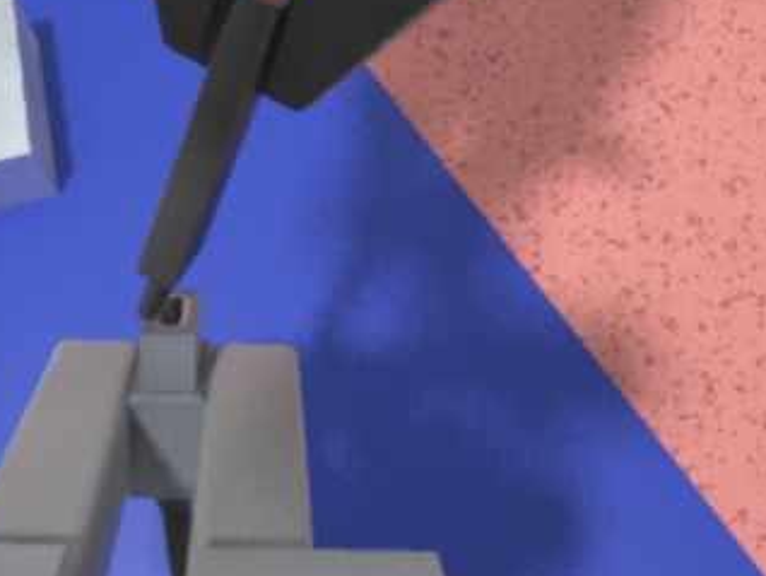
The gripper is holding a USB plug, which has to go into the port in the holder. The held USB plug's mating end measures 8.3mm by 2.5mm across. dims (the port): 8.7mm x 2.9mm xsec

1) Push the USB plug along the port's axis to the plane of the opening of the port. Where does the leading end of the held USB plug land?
[152, 310]

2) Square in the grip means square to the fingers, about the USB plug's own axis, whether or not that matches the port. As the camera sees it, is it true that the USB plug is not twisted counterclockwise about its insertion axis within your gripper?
No

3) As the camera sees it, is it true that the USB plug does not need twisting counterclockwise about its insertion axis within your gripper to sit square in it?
Yes

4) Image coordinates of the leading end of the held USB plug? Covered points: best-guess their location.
[152, 305]

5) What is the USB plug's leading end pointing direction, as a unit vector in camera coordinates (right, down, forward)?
[-0.35, 0.87, 0.36]

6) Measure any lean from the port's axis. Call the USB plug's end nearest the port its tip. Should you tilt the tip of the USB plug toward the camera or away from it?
toward

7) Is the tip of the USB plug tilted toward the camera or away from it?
away

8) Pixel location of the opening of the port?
[172, 311]

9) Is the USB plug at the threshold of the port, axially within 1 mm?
Yes

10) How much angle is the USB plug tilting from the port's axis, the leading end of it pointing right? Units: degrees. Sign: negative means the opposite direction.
-18

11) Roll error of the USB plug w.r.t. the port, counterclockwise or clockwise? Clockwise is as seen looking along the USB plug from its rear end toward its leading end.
Clockwise

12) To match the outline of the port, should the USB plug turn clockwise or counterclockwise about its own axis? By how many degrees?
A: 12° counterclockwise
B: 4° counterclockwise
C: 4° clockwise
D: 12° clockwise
A

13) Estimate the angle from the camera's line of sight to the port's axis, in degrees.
63°

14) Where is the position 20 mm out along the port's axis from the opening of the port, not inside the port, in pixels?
[172, 167]

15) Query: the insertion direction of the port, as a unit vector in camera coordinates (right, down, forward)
[-0.03, 0.95, 0.30]

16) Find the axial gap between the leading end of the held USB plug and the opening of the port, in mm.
1 mm

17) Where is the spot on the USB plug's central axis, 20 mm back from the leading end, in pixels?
[201, 174]
